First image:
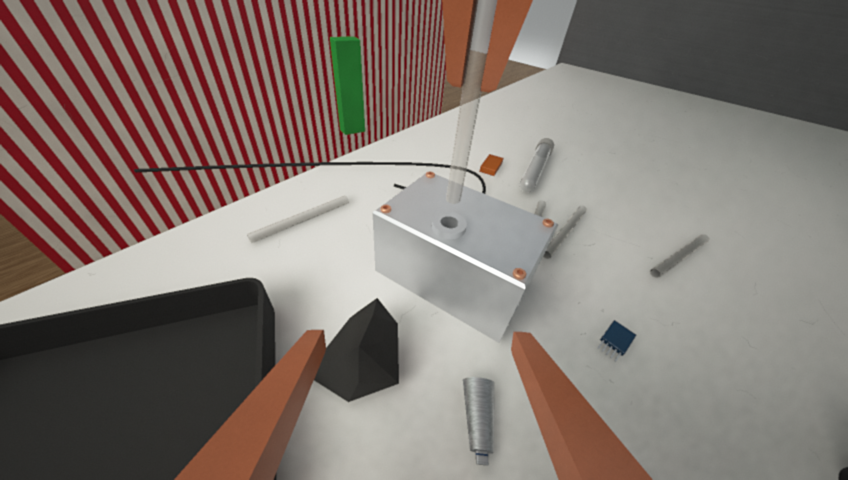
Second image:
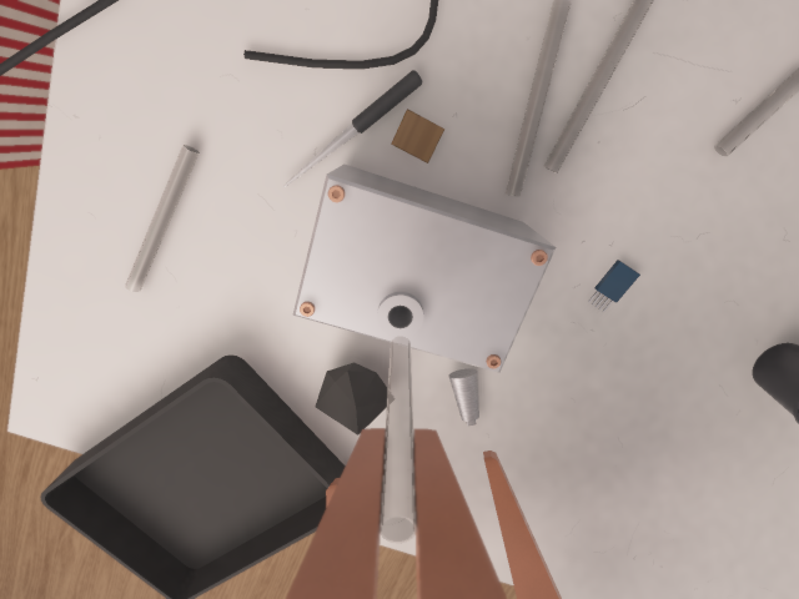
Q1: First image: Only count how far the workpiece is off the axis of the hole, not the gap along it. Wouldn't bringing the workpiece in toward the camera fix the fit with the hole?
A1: No
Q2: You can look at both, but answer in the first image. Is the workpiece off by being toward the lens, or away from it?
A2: Toward the lens, 3.6 mm.
